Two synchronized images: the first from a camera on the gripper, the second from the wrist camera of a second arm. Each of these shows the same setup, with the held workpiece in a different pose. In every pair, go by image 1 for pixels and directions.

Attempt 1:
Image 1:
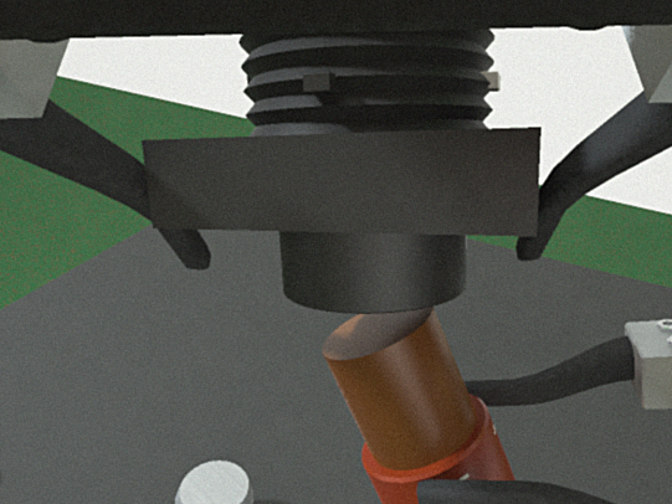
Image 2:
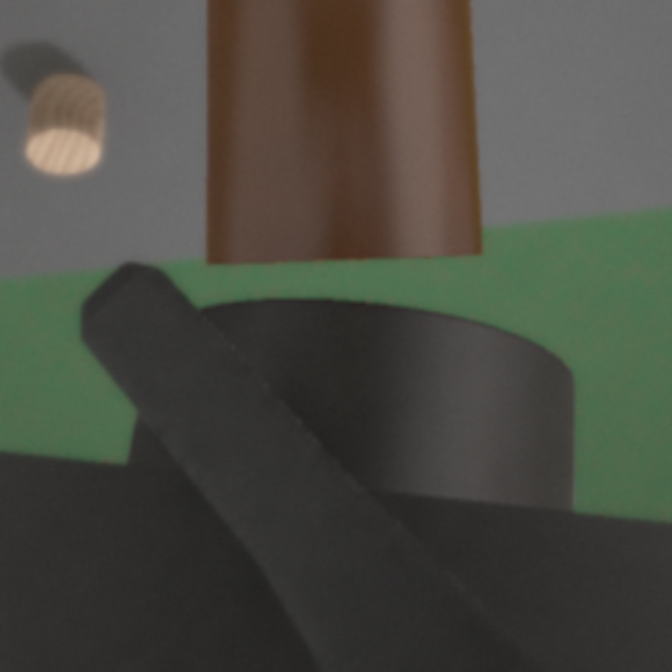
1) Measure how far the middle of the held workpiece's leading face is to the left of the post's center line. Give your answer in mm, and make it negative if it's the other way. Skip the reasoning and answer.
-2.8

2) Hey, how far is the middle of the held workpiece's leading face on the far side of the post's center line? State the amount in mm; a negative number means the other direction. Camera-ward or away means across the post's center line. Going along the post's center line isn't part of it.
-2.4
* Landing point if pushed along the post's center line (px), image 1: (391, 324)

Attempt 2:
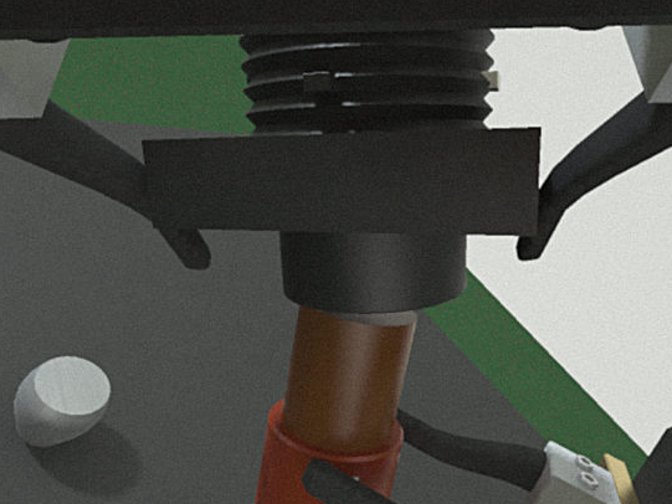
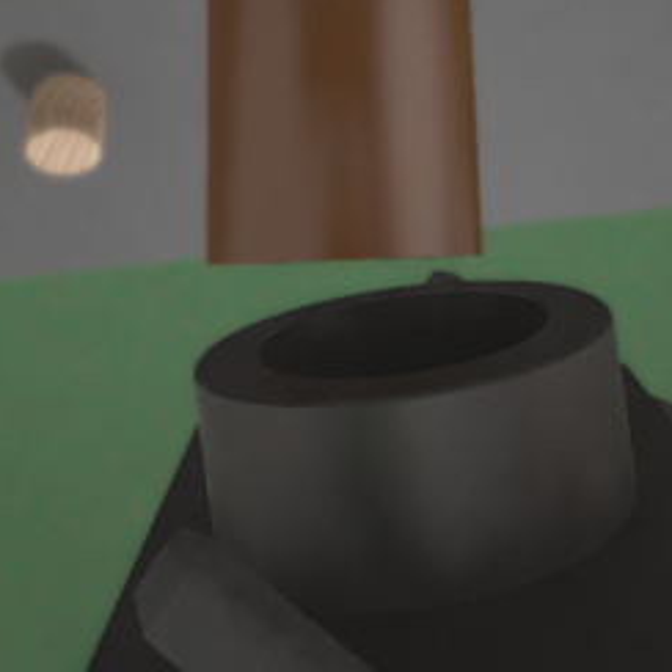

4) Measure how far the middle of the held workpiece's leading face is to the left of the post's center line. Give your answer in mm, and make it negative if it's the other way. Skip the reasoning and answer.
-2.2

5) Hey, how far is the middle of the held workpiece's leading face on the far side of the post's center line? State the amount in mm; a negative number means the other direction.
-5.3
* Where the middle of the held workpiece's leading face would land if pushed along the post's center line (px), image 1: (369, 314)

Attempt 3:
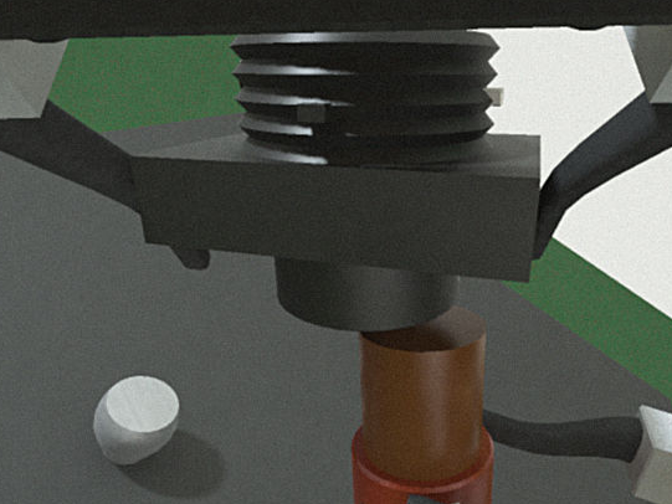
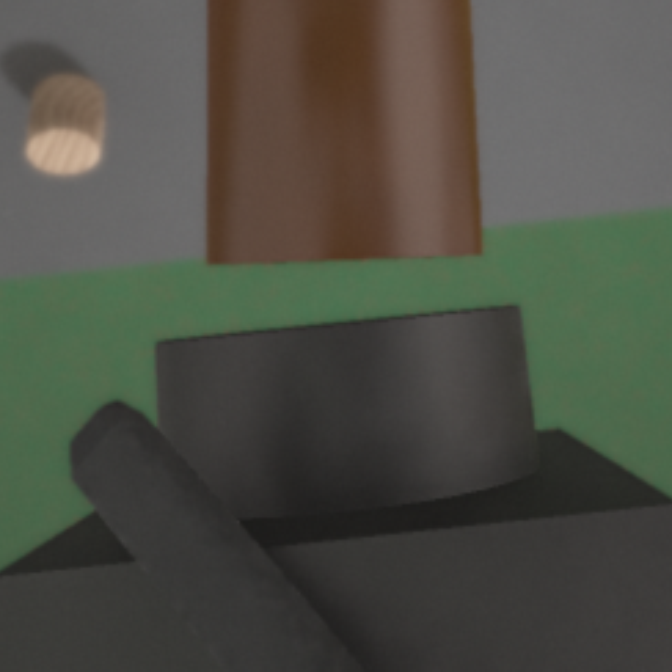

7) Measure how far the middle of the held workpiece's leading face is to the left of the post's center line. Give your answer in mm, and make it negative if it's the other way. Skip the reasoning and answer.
+9.7

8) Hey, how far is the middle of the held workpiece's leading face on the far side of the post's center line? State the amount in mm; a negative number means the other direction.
+3.8
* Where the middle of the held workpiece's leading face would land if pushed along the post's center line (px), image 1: (369, 317)
